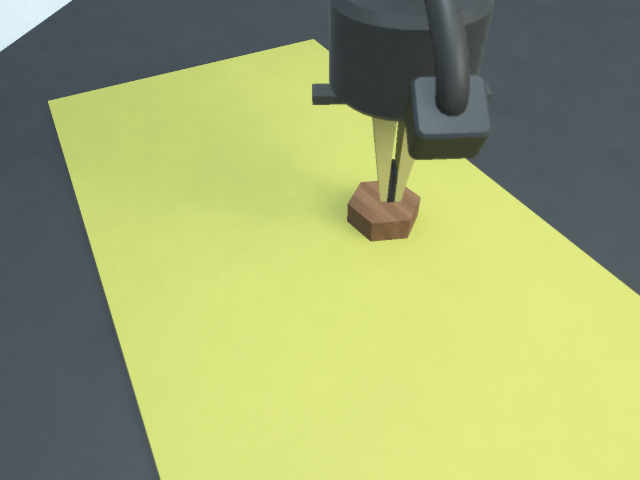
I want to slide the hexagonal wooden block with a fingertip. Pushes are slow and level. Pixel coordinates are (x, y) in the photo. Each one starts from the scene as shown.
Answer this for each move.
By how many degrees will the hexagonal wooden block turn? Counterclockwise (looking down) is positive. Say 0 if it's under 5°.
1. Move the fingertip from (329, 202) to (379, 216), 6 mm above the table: 26
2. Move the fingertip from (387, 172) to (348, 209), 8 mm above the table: 37
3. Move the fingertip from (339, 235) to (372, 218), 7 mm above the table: 0
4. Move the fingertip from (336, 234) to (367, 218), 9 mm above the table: 0
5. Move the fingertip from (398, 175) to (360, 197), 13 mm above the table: 39
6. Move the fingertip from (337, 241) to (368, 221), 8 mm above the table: 0
